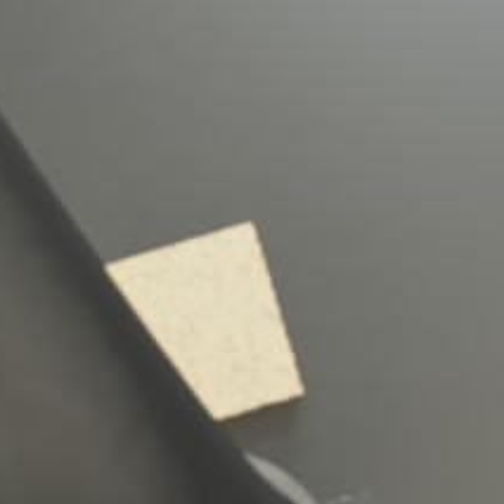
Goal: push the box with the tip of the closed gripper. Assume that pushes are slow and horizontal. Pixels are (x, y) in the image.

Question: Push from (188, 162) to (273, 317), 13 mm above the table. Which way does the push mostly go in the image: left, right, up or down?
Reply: down

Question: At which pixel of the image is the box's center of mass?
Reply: (196, 333)

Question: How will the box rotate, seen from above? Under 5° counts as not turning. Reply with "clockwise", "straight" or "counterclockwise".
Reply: clockwise
